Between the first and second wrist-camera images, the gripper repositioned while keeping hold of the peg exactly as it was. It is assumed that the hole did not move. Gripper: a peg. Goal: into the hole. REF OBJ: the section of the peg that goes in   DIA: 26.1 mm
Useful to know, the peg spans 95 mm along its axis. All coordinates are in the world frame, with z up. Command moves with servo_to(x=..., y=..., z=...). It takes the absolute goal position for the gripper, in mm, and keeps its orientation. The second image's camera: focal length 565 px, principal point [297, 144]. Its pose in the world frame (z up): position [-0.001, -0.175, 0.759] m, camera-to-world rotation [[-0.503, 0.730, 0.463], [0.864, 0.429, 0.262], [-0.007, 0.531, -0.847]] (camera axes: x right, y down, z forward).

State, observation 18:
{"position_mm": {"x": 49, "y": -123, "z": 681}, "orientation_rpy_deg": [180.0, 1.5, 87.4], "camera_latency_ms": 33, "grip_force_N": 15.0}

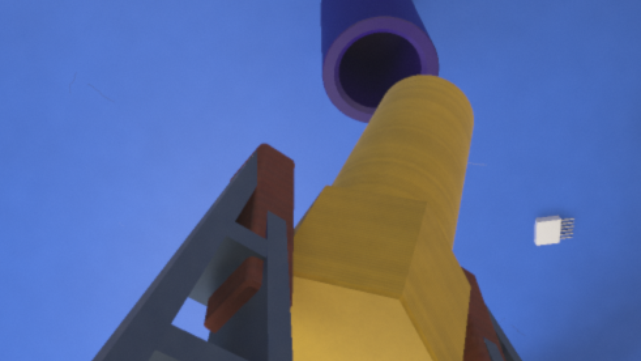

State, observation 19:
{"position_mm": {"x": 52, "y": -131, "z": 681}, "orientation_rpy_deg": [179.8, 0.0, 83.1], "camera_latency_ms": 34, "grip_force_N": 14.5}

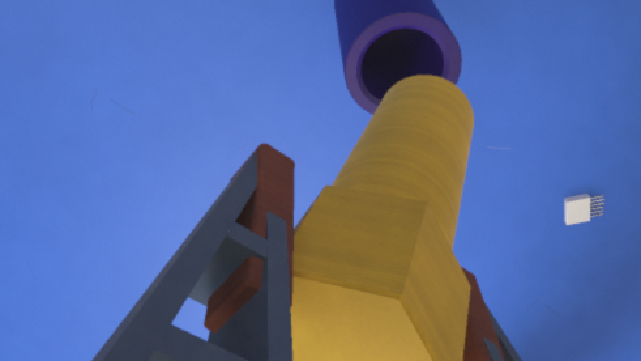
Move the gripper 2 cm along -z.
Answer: servo_to(x=52, y=-131, z=661)
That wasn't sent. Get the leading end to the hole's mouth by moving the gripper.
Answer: servo_to(x=53, y=-132, z=648)
